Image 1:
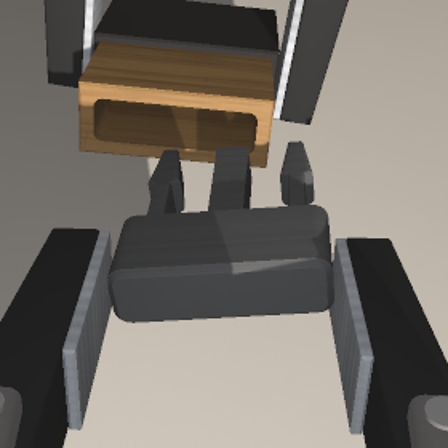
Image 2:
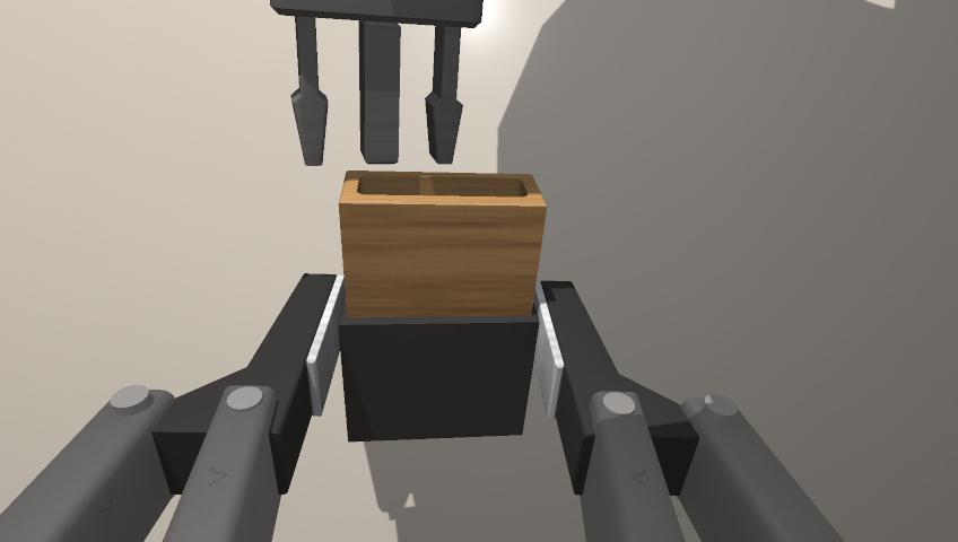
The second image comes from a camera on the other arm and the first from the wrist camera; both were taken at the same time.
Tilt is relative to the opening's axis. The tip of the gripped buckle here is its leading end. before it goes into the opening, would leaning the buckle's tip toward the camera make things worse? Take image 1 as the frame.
yes
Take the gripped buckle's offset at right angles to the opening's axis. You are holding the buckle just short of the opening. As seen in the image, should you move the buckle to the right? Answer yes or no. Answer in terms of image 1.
No
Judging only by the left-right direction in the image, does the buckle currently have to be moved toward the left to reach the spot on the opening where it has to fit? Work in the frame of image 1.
Yes
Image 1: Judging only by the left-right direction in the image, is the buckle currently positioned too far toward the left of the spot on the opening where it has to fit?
No
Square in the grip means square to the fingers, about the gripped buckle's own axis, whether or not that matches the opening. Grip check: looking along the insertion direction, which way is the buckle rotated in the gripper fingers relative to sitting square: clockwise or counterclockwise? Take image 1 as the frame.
Counterclockwise
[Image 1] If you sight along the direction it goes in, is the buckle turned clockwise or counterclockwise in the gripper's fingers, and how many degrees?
Counterclockwise, 8 degrees
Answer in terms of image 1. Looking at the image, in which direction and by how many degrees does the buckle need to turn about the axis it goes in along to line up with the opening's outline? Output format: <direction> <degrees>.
clockwise 11
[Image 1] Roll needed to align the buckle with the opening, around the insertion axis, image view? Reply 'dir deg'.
cw 11
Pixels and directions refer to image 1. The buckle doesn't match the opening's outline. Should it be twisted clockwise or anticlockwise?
clockwise
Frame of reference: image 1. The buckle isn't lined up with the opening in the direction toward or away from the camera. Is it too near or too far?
Too far
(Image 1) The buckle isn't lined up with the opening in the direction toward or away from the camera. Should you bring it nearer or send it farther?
Nearer
